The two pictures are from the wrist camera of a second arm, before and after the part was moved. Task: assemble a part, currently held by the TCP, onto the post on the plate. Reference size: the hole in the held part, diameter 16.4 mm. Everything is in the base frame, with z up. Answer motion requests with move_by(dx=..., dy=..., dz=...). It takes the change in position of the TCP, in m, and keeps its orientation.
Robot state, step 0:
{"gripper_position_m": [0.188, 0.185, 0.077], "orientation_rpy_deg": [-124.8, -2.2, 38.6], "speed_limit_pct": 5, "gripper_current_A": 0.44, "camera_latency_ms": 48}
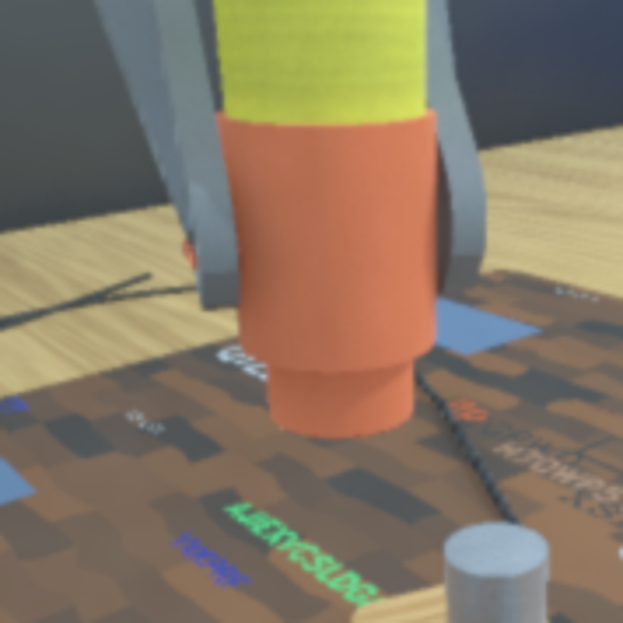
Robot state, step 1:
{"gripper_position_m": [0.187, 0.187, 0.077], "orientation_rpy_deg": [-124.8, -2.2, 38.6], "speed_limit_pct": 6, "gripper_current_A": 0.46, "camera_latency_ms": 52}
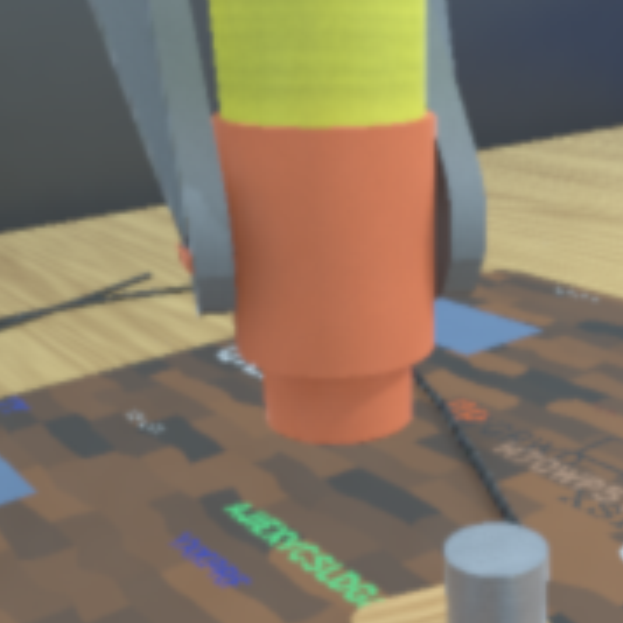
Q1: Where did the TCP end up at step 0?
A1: [0.188, 0.185, 0.077]
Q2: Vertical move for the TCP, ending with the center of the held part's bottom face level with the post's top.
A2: move_by(dx=0.000, dy=0.000, dz=-0.021)
